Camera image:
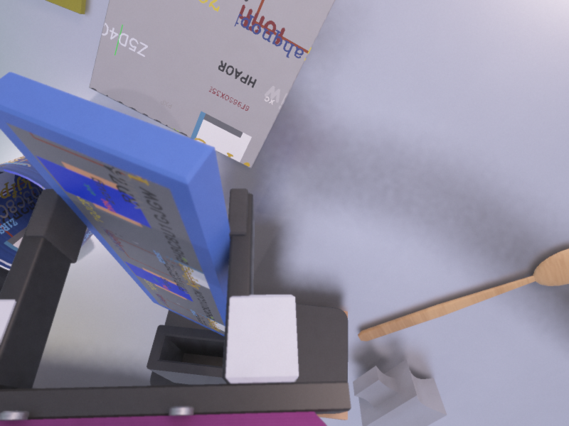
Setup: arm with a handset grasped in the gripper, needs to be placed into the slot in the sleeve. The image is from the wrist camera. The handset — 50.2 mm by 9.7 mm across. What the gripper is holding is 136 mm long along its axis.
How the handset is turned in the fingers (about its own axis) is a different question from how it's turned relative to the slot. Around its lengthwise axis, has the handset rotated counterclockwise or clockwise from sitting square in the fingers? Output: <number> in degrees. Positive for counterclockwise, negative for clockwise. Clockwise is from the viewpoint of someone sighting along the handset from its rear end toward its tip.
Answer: -25.2
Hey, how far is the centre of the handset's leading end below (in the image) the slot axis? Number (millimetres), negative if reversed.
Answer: -19.1
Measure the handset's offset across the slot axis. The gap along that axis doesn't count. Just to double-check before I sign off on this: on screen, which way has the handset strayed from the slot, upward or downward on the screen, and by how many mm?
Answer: Upward, 19.1 mm
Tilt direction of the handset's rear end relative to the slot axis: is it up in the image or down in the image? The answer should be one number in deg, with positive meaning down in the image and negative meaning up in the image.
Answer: 0.2
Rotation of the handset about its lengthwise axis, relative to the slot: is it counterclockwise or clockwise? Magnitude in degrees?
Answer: 18.0° clockwise
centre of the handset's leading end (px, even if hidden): (200, 314)
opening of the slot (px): (213, 352)
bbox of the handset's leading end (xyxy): [155, 288, 245, 341]
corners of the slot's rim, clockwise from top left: (165, 335), (266, 346), (264, 371), (158, 359)
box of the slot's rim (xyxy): [158, 335, 266, 371]
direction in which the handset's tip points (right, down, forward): [-0.04, 0.52, 0.85]
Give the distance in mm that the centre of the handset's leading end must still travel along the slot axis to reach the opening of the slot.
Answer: Unclear from nearly end-on: roughly 0 to 14 mm. A look from the side would settle it.
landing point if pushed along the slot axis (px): (200, 314)
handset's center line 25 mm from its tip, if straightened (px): (191, 298)
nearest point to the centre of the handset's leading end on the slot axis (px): (213, 352)
